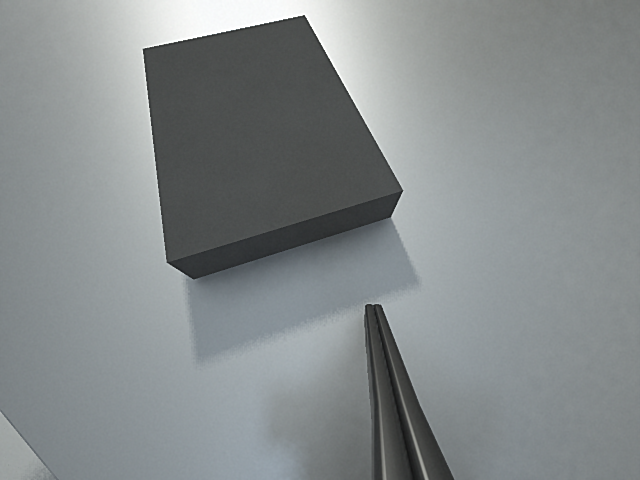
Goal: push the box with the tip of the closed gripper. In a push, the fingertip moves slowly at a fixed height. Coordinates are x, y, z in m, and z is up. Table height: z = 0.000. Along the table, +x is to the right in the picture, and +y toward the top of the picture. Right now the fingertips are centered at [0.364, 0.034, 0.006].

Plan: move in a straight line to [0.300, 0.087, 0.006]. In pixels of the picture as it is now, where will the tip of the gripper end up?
[250, 214]

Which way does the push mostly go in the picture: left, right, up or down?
left

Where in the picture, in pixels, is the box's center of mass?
[257, 126]

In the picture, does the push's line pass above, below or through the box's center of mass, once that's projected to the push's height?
Below it

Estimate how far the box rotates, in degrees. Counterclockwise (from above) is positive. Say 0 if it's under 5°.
-11
